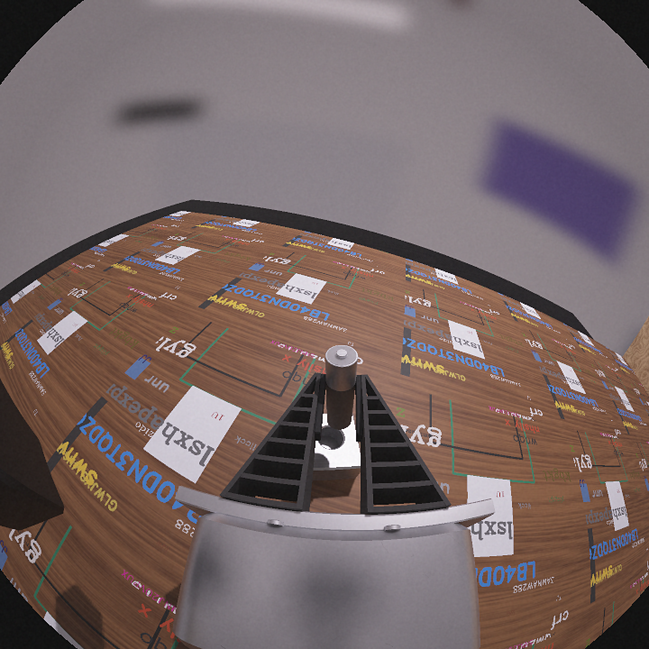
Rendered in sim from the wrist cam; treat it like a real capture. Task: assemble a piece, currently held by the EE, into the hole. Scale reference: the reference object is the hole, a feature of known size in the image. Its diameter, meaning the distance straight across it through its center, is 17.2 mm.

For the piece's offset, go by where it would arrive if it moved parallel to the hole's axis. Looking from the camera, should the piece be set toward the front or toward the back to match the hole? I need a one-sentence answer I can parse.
It should be set toward the back.

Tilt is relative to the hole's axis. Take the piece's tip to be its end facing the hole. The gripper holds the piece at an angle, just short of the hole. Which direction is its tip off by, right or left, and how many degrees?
Right, 10 degrees
